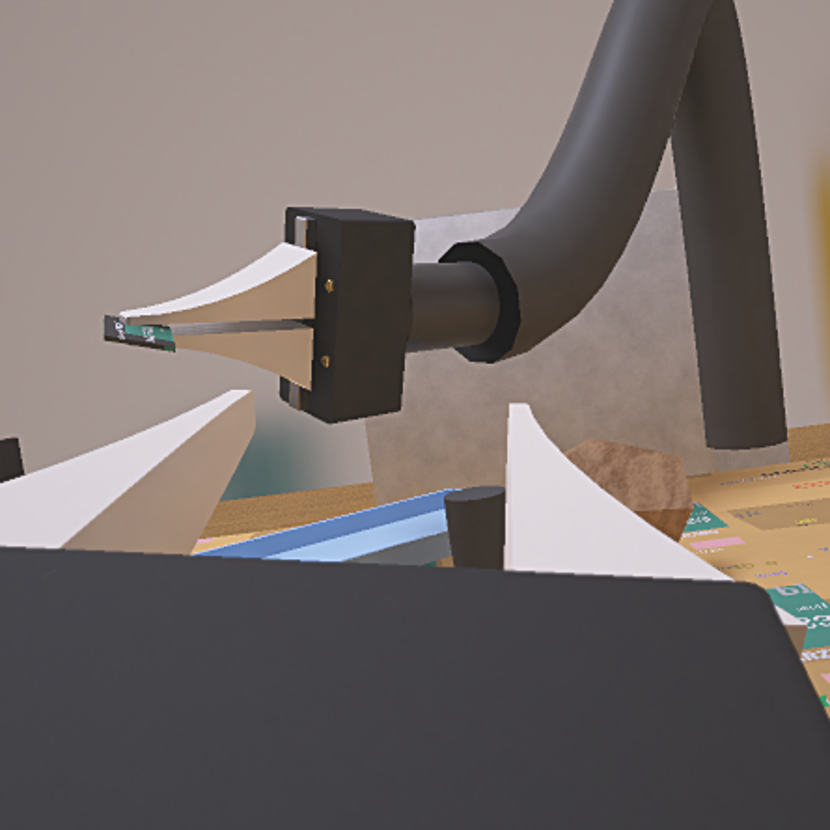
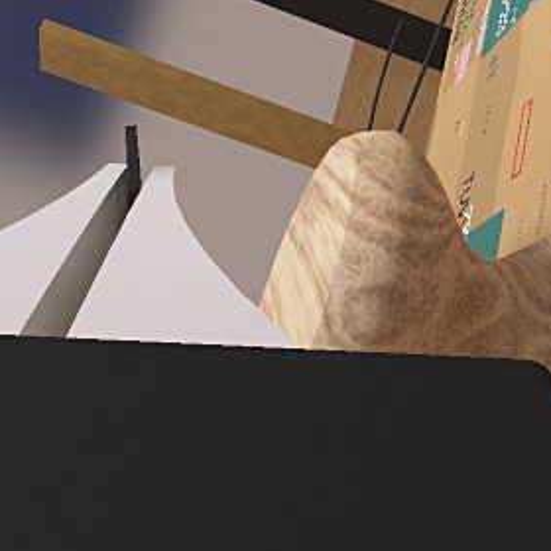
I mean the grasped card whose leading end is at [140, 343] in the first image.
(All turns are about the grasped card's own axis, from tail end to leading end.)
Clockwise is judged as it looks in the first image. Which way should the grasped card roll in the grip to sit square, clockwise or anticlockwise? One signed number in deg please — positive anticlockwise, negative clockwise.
10.5
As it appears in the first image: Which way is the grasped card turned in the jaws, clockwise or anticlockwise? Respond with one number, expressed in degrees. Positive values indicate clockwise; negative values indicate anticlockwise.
10.5
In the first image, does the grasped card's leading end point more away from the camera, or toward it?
toward
